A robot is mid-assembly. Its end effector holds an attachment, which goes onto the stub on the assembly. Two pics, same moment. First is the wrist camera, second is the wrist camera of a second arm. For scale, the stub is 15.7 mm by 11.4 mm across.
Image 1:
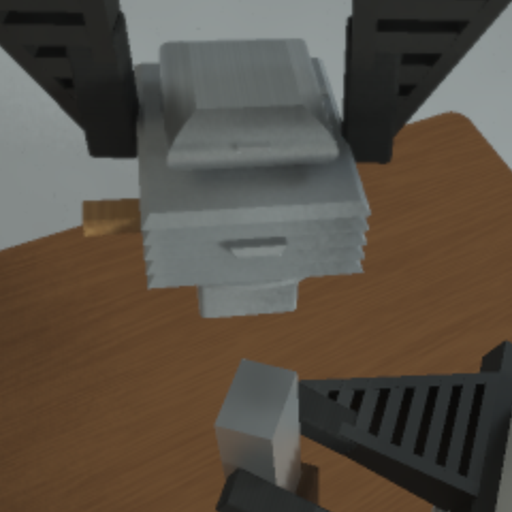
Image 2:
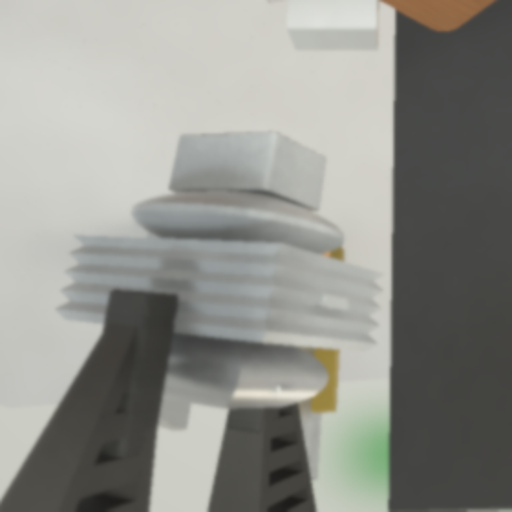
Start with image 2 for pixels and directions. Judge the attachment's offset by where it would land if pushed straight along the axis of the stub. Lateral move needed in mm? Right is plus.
13.6 mm

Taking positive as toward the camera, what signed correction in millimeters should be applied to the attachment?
+8.7 mm

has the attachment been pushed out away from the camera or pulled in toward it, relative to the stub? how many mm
pushed out away from the camera, 8.7 mm

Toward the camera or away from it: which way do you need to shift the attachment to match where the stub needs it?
Toward

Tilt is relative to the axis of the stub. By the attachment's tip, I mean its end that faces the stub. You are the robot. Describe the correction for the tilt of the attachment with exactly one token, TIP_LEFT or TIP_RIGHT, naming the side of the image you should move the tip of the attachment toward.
TIP_LEFT

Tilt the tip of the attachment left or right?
Left

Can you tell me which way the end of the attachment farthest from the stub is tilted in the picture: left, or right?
Left

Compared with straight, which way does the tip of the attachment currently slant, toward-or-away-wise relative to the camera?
Away from the camera
